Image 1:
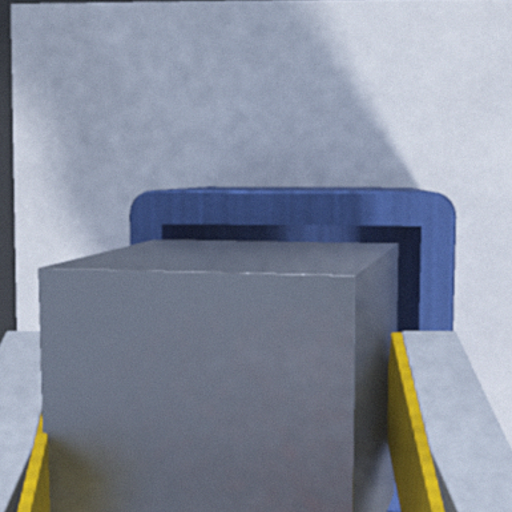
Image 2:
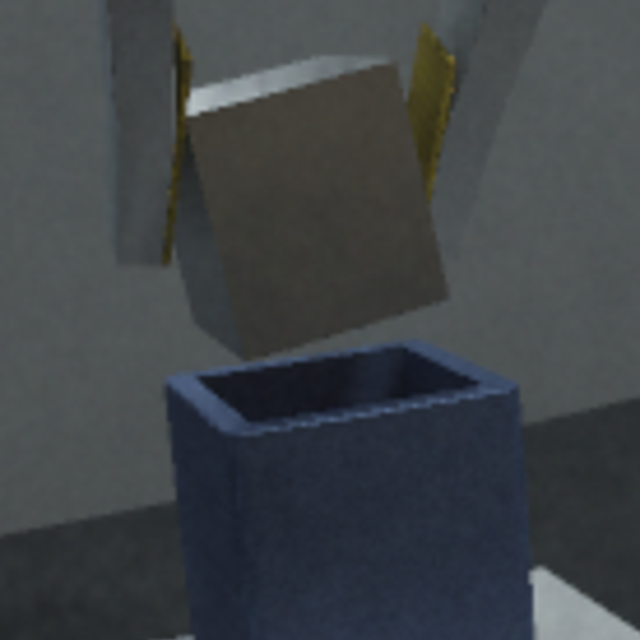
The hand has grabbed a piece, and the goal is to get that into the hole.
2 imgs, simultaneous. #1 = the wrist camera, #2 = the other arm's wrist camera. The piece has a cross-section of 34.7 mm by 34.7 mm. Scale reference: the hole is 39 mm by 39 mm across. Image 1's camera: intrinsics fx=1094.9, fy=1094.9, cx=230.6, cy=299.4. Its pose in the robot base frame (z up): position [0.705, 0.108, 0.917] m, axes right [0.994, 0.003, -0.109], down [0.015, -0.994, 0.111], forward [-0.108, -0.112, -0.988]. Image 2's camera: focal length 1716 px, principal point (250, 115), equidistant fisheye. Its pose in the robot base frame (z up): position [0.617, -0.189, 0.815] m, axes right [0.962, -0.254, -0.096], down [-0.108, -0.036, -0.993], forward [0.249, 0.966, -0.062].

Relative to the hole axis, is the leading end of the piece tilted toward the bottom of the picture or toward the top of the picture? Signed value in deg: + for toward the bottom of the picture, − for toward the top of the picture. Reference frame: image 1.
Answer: -1.3

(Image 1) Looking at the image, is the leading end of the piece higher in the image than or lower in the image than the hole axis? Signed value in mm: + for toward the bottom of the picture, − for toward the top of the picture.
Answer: -0.3

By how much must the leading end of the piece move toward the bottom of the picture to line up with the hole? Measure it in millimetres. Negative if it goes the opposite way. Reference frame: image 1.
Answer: 0.3

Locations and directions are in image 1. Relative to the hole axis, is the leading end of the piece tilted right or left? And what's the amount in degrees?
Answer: Right, 8.6°

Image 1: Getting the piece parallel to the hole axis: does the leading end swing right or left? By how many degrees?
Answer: Left, 8.6°
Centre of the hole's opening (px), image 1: (288, 353)
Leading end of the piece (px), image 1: (272, 364)
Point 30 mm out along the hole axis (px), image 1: (275, 391)
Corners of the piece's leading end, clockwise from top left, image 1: (154, 239), (398, 243), (394, 492), (157, 474)
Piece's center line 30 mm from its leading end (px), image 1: (215, 412)
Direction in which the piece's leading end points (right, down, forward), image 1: [0.26, -0.13, 0.96]
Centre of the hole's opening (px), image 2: (332, 381)
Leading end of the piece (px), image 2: (316, 312)
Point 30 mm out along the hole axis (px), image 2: (316, 204)
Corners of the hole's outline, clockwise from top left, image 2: (193, 377), (402, 345), (484, 385), (250, 423)
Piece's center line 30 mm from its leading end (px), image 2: (275, 138)
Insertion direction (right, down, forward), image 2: [0.10, 0.99, 0.06]
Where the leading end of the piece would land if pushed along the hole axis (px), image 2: (323, 382)
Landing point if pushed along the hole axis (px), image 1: (278, 350)

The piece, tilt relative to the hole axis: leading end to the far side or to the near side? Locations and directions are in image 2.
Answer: Far side
